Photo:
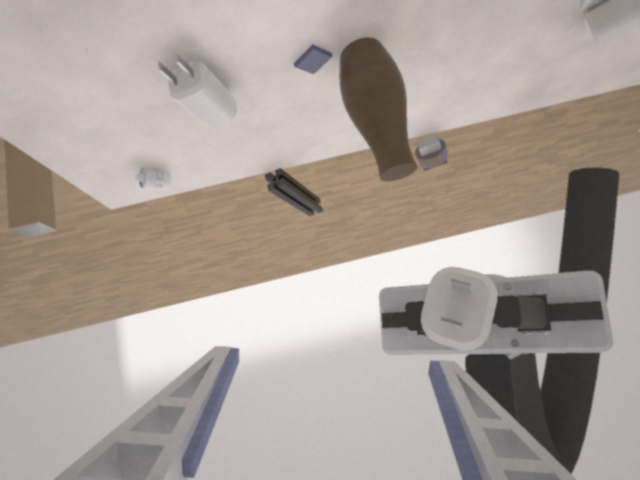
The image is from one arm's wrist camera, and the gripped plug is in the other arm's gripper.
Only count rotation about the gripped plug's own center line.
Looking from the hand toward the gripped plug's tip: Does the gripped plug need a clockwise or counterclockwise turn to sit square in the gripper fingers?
Clockwise
